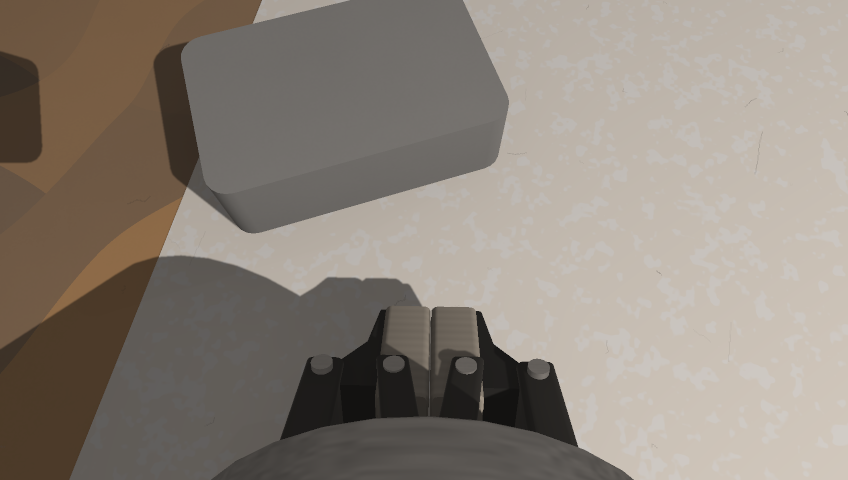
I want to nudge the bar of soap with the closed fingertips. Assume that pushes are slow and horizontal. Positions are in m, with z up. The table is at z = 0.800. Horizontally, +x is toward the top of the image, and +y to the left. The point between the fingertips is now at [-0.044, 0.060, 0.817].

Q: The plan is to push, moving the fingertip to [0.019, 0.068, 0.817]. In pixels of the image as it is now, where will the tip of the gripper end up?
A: [400, 128]

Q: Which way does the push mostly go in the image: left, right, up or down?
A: up

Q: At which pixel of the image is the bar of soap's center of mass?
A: [347, 104]

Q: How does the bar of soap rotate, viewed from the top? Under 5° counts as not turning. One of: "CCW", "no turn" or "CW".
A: CCW

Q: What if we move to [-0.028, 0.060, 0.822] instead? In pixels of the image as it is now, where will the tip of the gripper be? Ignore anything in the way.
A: [430, 269]
